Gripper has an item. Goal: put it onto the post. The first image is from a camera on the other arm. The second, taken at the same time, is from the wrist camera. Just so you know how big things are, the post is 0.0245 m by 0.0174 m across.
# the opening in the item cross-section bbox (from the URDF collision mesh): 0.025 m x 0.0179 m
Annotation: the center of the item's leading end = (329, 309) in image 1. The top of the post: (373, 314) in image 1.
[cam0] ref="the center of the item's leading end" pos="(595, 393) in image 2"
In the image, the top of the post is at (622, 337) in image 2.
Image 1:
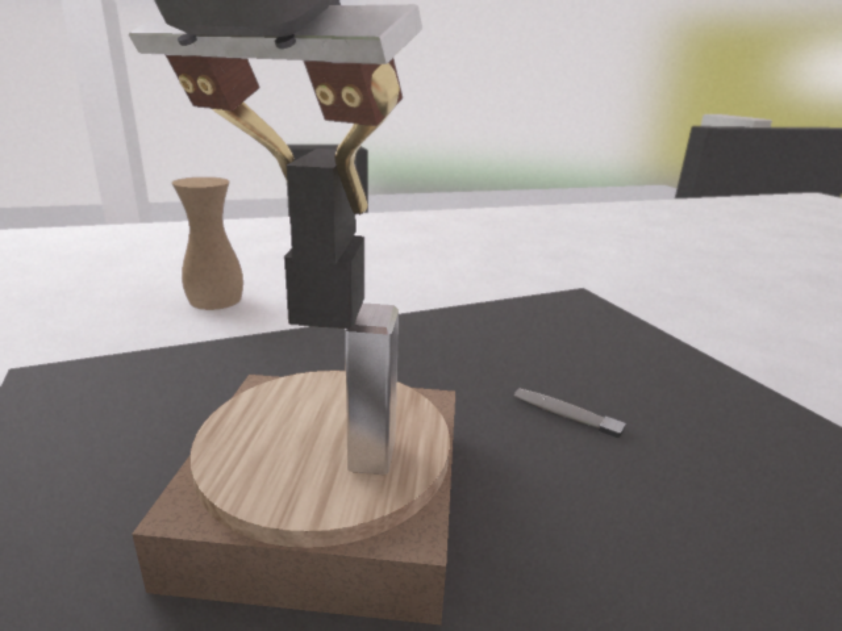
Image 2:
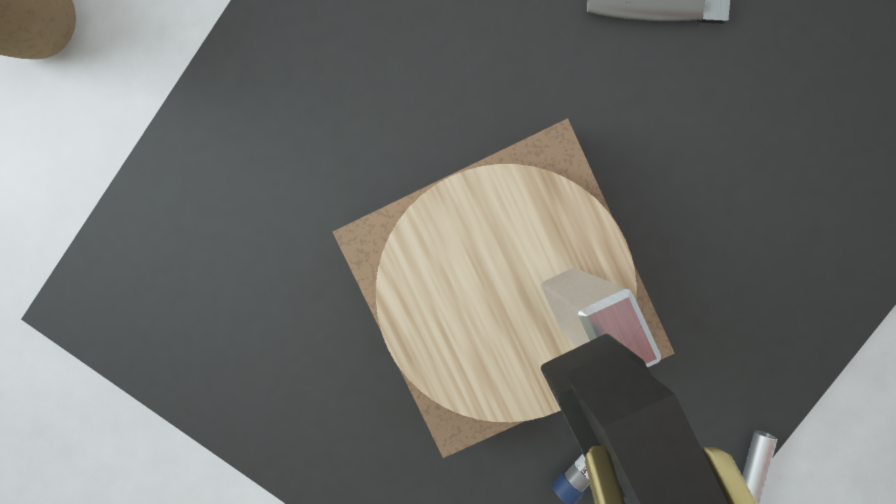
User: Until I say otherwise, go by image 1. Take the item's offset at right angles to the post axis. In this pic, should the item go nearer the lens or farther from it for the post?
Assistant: Farther
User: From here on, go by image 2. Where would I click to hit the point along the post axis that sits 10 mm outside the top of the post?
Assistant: (634, 346)
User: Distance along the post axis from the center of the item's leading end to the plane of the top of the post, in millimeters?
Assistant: 5.0 mm
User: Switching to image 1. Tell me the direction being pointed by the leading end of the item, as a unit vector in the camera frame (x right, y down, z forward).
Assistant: [-0.04, 0.91, 0.41]
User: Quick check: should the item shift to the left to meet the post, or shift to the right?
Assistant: It should shift to the right.
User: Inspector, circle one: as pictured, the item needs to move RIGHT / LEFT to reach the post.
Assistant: Right
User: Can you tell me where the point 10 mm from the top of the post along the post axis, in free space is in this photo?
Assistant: (373, 289)
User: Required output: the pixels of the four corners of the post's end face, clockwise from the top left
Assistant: (360, 302), (394, 305), (386, 327), (350, 324)
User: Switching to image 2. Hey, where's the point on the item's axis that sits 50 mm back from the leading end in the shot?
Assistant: (674, 491)
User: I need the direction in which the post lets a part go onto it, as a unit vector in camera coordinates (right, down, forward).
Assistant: [0.02, -0.07, 1.00]
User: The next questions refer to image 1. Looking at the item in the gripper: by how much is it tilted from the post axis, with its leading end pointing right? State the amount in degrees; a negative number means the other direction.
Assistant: 0
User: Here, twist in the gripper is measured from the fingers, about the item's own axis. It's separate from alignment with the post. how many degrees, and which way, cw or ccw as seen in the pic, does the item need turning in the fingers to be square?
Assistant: 27° cw
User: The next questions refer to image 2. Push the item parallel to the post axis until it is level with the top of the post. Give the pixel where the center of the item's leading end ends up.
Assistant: (590, 387)
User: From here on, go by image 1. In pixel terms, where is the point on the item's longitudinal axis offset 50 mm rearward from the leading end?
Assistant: (324, 169)
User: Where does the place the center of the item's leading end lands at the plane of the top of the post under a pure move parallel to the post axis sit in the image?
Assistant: (329, 322)
